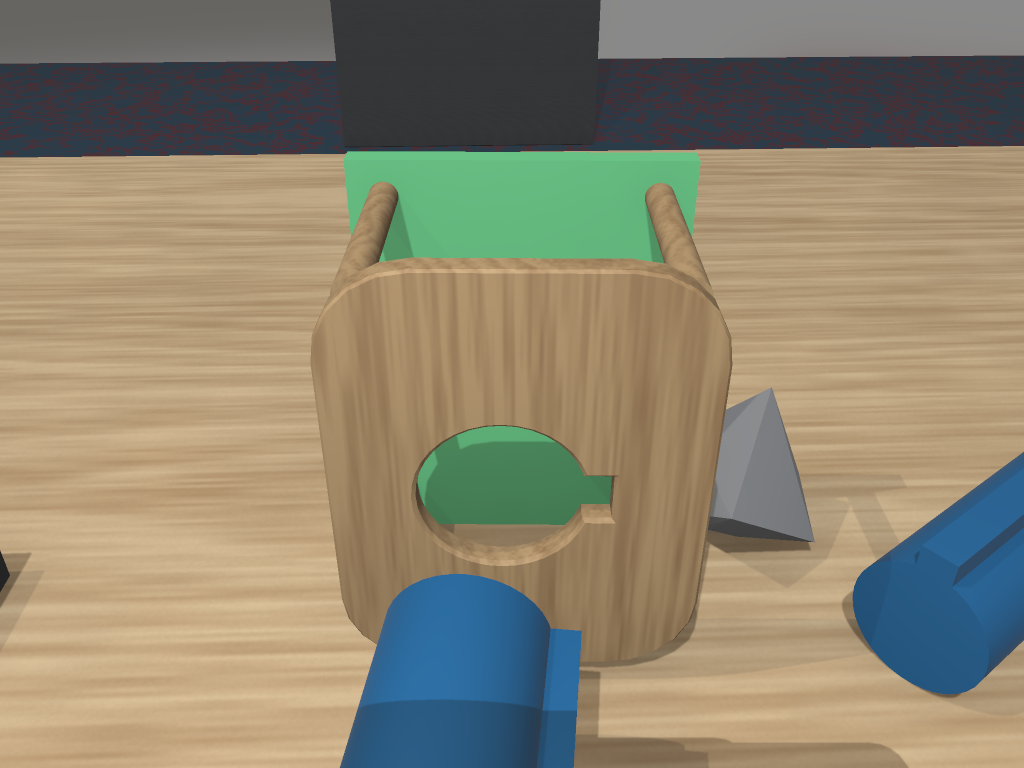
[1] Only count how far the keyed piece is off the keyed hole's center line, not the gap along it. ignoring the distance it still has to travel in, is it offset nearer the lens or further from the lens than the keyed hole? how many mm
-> further from the lens, 12.0 mm
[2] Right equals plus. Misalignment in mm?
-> -3.8 mm
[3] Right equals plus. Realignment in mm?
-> 3.8 mm
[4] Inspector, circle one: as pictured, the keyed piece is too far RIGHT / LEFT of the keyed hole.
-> Left
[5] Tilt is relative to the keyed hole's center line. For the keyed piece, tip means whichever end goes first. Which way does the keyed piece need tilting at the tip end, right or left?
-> Left
